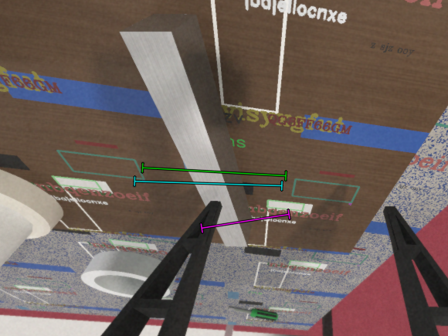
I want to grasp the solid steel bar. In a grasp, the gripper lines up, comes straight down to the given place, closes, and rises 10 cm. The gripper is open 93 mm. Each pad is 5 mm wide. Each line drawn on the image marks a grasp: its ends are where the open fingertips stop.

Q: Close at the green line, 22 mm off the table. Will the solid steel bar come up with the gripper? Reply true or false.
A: true
